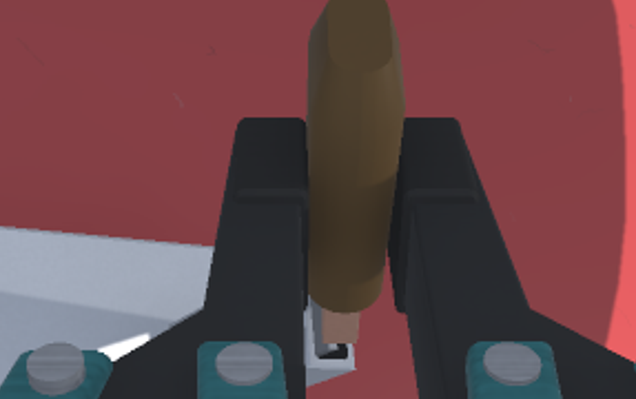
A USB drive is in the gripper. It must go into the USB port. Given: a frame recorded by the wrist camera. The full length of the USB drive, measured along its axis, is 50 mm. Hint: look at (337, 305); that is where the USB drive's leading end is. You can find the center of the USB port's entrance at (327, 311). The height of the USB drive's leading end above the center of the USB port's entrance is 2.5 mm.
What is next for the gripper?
Swing the USB drive's rear end 29 degrees down in the image and 20 degrees away from the camera, pivoting on its tip. Roll it 10 degrees counterclockwise, as seen from its rear end. Then guide it straight in.
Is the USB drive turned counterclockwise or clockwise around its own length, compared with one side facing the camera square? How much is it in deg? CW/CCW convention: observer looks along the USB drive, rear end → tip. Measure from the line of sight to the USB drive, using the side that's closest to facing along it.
Counterclockwise, 6 degrees
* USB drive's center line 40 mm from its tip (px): (354, 96)
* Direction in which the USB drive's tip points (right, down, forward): [0.00, 0.63, 0.77]
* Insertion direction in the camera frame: [-0.51, 0.34, 0.79]
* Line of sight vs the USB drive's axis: 33 degrees
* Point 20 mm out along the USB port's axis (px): (418, 271)
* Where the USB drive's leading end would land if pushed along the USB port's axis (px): (327, 310)
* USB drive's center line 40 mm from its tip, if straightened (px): (551, 210)
